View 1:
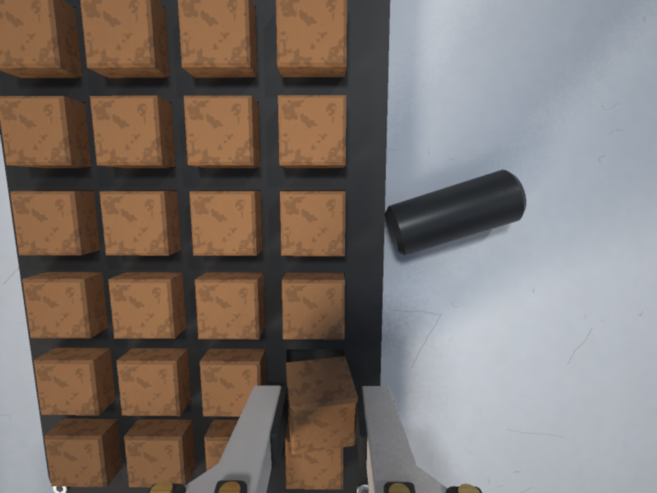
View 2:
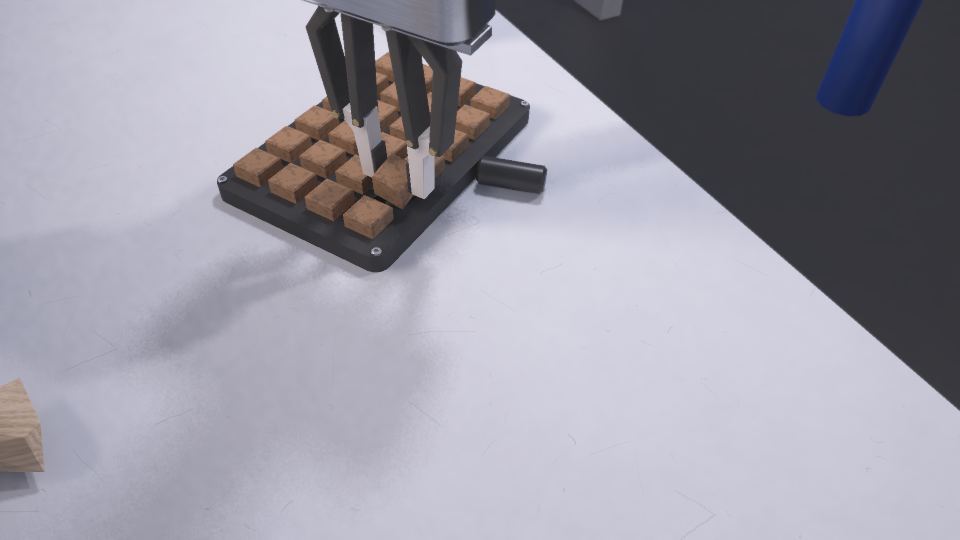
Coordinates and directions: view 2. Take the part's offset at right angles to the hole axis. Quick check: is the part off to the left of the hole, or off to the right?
It's off to the right.
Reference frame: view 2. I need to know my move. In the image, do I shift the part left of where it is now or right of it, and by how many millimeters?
Left of it, 1 mm
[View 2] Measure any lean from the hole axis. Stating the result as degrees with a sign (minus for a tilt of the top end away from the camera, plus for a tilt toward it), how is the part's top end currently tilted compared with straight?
+18.0°
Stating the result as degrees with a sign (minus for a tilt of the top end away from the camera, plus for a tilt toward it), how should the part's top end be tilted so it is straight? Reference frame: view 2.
-18.0°
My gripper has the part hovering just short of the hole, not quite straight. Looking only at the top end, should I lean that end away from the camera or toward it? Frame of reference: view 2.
Away from the camera.
